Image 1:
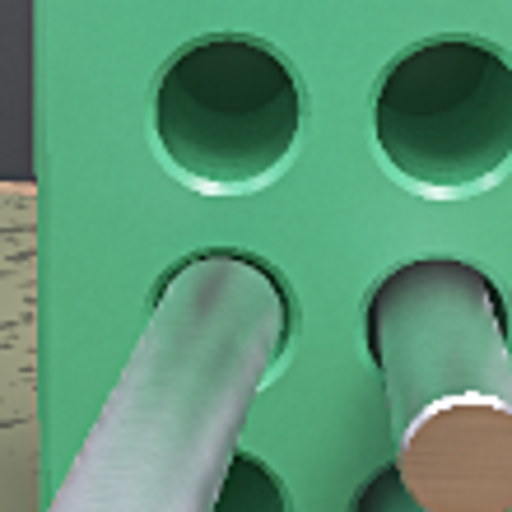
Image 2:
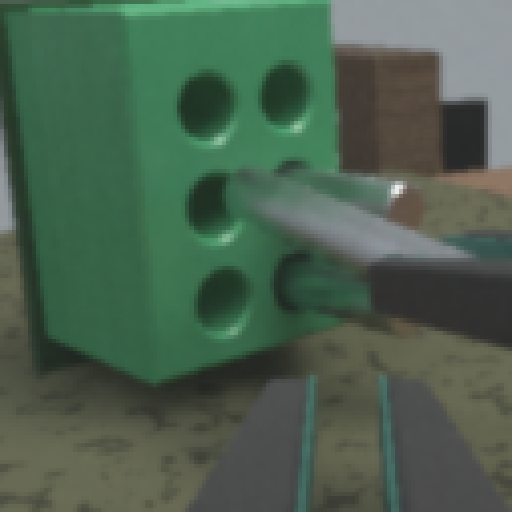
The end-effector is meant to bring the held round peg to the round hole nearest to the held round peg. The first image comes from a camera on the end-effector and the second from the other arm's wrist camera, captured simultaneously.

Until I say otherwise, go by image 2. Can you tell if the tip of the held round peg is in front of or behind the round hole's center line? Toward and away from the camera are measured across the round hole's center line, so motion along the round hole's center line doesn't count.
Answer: In front
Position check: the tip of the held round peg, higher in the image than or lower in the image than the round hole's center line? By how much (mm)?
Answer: 4.7 mm higher
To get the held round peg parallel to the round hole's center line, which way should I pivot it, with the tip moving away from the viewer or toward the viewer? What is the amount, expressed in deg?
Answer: 6° toward
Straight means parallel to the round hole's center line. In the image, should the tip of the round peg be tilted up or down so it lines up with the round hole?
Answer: down
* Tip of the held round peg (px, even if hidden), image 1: (222, 313)
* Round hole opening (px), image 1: (221, 324)
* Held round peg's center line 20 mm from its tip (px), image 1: (185, 394)
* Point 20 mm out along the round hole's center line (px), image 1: (215, 384)
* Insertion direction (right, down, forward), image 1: [0.13, -0.34, 0.93]
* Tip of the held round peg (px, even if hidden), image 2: (247, 192)
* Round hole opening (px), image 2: (217, 208)
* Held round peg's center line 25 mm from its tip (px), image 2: (308, 220)
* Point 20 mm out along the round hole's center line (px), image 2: (270, 219)
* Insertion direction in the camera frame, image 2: [-0.65, -0.19, 0.74]
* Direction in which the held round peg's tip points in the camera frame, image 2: [-0.53, -0.30, 0.79]
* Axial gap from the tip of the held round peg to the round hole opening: 11.9 mm
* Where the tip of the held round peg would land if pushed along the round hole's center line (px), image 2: (216, 186)
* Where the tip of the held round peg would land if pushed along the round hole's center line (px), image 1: (225, 280)
